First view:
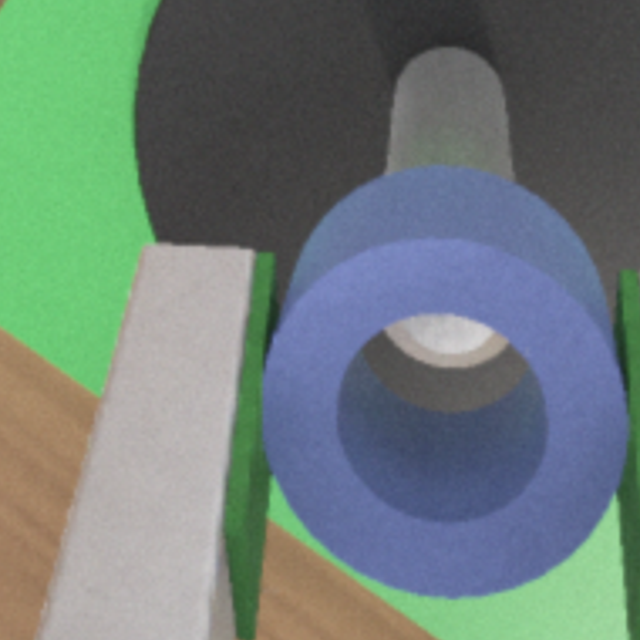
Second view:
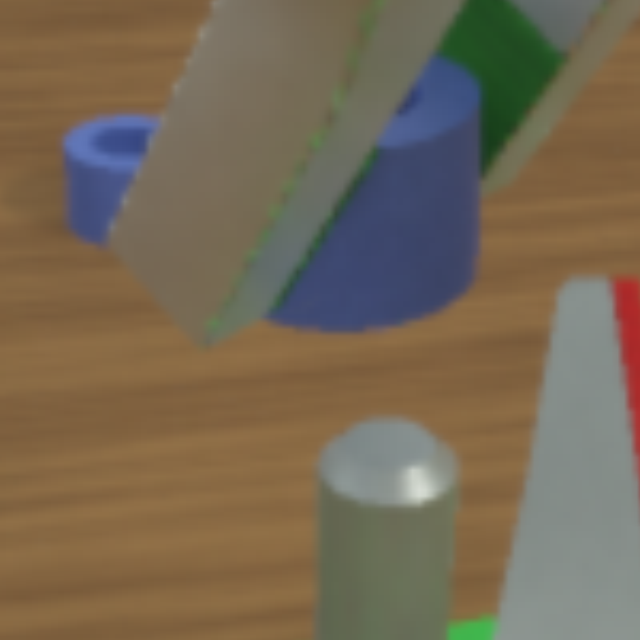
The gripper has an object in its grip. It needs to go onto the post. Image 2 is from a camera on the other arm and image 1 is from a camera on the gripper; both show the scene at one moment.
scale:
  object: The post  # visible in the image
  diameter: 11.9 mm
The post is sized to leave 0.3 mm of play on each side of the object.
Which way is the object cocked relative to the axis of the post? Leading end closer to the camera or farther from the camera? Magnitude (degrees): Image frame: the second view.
0.6° closer

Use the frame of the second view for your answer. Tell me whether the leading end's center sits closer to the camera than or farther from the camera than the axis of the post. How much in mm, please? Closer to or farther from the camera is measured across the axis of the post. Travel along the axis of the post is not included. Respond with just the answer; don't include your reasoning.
2.9 mm farther

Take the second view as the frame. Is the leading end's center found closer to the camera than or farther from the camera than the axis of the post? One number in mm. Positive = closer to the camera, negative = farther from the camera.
-2.9
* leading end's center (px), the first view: [446, 321]
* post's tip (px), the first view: [449, 304]
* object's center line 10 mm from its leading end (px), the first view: [443, 381]
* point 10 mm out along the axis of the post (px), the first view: [449, 361]
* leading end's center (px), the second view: [345, 268]
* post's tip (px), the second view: [389, 444]
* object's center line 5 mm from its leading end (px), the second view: [344, 213]
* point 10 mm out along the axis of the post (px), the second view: [393, 341]
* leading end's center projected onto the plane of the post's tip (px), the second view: [341, 423]
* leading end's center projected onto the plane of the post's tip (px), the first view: [446, 240]

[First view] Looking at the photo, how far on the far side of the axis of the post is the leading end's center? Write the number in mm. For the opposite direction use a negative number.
-5.0

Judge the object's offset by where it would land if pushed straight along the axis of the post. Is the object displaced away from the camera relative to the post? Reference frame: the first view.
No
